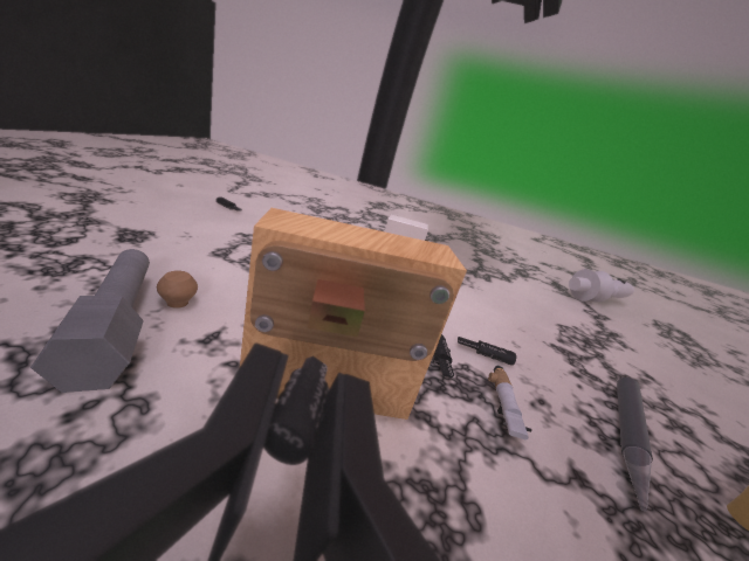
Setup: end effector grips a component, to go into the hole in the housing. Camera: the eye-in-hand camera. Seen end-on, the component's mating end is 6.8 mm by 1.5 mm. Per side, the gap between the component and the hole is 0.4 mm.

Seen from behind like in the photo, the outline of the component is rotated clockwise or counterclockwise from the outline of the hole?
clockwise

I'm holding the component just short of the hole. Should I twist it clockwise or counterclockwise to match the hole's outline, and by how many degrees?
Counterclockwise, 22 degrees.

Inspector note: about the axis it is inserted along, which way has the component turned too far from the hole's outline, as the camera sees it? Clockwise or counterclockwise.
clockwise

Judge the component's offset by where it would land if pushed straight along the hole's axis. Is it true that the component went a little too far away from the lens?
Yes

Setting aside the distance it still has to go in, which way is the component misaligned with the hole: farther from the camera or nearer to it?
Farther

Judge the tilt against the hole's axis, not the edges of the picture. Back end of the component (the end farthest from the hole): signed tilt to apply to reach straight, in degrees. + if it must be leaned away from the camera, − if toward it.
15°

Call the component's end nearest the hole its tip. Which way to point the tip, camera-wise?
Toward the camera.

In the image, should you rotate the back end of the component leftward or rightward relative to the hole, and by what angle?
Rightward, 6°

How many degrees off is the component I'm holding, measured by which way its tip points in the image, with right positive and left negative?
6°

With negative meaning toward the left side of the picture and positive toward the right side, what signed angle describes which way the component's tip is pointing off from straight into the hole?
+6°

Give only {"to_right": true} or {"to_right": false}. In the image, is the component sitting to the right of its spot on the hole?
{"to_right": false}

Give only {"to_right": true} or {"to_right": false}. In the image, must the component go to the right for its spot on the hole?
{"to_right": true}
